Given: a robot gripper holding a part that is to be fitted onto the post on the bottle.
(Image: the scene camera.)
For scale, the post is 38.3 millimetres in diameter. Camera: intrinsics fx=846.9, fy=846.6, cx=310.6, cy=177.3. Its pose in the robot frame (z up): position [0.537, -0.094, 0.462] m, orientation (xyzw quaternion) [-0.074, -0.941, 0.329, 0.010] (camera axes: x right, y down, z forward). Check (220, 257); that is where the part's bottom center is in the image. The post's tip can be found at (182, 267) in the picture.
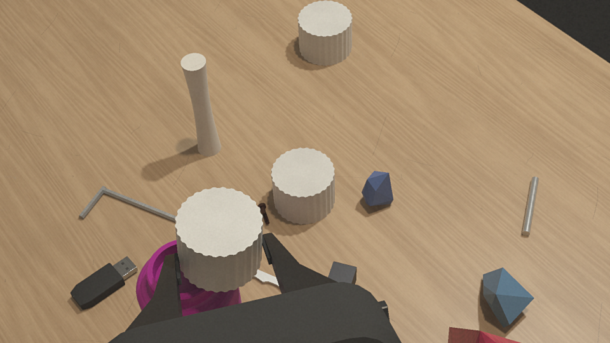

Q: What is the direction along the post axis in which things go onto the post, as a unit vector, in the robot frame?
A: [0.00, 0.00, -1.00]
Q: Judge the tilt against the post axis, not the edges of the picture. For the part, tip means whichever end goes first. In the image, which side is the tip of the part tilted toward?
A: Left
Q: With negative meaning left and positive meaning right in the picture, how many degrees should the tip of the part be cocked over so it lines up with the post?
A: 5.7°
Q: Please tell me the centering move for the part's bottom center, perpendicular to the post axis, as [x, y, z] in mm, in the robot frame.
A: [20.8, 0.3, 0.0]
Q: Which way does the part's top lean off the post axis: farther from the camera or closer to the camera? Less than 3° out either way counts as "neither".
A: neither
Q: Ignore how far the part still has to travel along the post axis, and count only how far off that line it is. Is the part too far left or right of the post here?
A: right
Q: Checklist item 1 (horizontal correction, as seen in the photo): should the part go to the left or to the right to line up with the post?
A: Left
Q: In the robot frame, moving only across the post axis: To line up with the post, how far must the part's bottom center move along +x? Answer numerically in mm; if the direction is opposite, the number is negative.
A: 20.8
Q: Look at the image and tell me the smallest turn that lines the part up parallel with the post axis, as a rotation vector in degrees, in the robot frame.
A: [-1, 6, 0]
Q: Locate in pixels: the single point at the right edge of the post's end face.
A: (216, 259)
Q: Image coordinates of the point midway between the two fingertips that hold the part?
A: (219, 246)
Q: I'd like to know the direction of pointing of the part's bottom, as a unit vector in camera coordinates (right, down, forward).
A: [-0.07, 0.64, 0.76]
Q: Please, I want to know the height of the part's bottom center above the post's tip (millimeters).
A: 4.5
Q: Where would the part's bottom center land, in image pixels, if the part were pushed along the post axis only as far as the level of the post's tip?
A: (221, 261)
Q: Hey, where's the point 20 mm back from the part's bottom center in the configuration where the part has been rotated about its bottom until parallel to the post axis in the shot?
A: (215, 235)
